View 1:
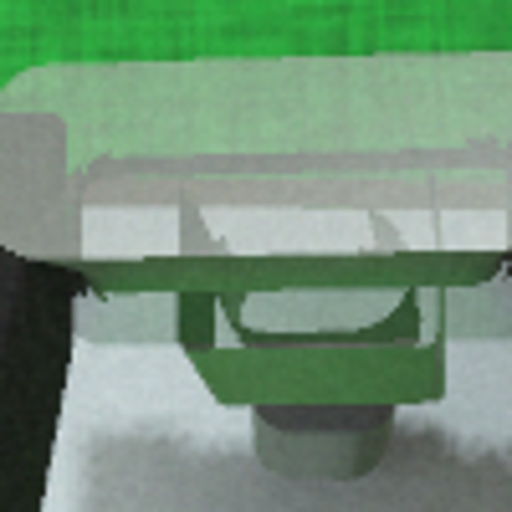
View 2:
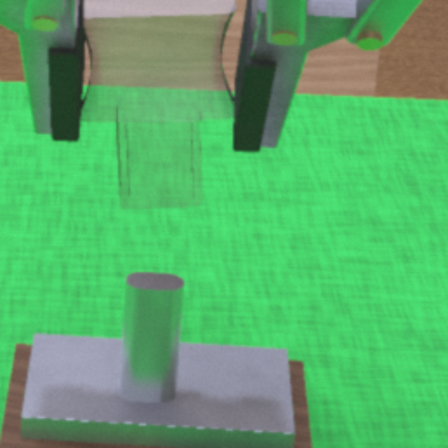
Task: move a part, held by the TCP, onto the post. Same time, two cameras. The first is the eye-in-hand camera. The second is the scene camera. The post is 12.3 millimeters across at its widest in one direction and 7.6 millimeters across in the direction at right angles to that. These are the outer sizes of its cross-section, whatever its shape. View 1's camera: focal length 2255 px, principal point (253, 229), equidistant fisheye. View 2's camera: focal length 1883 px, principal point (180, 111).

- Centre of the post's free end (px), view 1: (324, 387)
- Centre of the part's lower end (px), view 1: (329, 324)
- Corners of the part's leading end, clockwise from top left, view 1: (216, 246), (444, 242), (446, 403), (214, 407)
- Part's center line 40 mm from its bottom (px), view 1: (272, 159)
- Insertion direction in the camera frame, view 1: [0.02, 0.25, 0.97]
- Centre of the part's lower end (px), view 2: (161, 196)
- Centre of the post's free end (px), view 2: (155, 281)
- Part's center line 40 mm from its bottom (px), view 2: (154, 10)
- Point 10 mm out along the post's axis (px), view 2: (158, 238)
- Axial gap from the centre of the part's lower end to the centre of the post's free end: 19 mm
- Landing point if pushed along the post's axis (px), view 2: (155, 278)
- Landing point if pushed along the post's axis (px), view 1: (325, 372)
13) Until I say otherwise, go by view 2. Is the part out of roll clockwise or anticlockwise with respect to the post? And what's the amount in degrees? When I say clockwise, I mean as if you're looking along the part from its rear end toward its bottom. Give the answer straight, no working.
0°
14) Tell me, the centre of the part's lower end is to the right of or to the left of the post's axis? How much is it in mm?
0 mm
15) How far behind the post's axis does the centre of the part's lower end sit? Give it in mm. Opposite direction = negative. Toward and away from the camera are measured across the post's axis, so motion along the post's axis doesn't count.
1
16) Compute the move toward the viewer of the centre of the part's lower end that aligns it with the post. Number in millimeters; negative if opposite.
1
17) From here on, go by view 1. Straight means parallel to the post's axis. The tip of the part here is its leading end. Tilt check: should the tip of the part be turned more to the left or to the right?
left
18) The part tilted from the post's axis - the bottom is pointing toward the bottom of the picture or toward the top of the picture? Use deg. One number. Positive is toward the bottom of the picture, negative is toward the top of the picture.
1
